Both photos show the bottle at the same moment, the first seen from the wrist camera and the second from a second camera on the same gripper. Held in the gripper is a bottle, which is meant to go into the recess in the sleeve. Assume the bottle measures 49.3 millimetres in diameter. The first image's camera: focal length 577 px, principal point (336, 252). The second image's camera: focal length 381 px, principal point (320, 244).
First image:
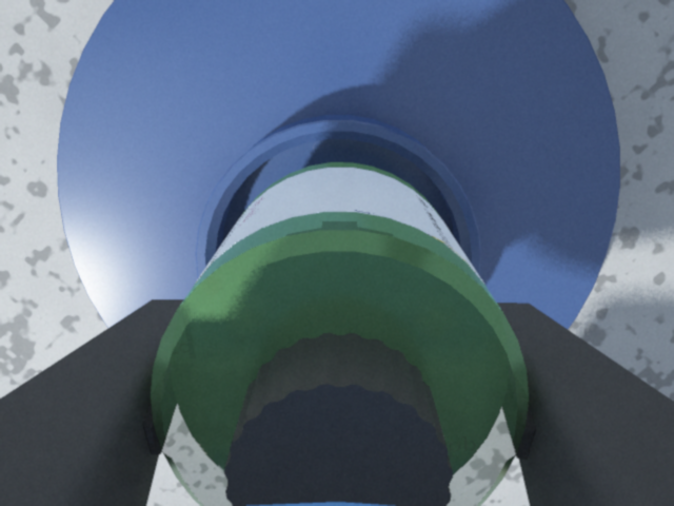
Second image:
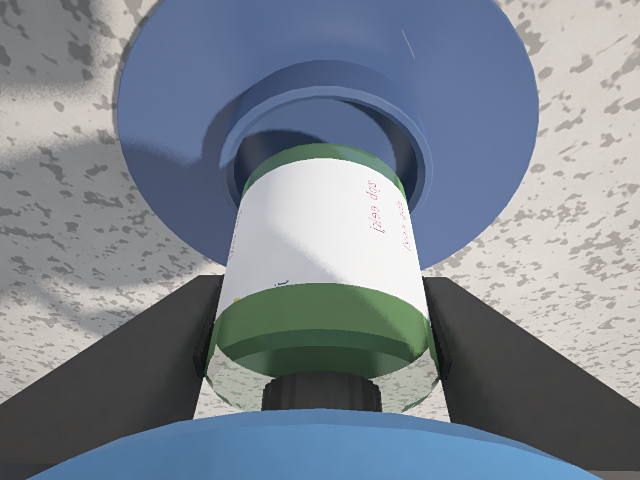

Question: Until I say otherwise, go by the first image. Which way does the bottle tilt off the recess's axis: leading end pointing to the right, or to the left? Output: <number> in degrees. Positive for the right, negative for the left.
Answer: 0

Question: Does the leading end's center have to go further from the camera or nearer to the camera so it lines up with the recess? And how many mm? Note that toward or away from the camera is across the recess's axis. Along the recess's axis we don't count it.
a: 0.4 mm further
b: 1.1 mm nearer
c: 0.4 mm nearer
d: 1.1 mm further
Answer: d

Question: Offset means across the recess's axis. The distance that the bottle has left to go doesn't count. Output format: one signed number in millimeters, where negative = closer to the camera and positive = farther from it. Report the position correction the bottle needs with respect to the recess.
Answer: 1.1
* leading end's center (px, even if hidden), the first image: (340, 272)
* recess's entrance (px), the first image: (338, 266)
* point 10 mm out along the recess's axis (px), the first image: (337, 281)
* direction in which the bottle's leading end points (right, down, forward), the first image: [0.01, -0.30, 0.95]
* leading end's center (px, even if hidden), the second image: (323, 207)
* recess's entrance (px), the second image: (325, 187)
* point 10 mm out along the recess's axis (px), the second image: (325, 210)
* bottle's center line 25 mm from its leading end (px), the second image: (322, 273)
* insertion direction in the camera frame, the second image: [0.01, -0.76, 0.65]
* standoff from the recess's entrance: 7.8 mm
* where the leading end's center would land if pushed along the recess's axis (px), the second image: (323, 190)
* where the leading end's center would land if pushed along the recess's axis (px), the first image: (340, 261)

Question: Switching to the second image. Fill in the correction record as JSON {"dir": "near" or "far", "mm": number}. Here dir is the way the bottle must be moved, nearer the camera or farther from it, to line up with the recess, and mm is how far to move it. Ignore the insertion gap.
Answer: {"dir": "near", "mm": 1.1}

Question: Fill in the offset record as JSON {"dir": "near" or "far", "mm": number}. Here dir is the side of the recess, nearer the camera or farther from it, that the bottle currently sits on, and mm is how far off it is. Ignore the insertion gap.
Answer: {"dir": "far", "mm": 1.1}
